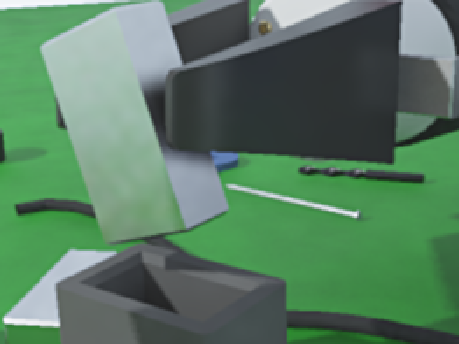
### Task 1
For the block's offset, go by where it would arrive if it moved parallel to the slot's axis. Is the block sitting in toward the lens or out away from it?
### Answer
out
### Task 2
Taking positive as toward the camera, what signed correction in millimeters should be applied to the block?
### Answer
+5.8 mm
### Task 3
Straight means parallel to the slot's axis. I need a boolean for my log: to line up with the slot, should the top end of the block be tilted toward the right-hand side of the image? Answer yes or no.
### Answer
yes
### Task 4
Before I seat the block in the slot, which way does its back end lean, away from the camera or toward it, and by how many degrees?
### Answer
Away from the camera, by 13 degrees.
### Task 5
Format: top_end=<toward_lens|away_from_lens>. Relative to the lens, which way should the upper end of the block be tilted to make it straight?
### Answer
top_end=toward_lens
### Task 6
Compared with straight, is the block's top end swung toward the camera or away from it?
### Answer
The top end is swung away from the camera.
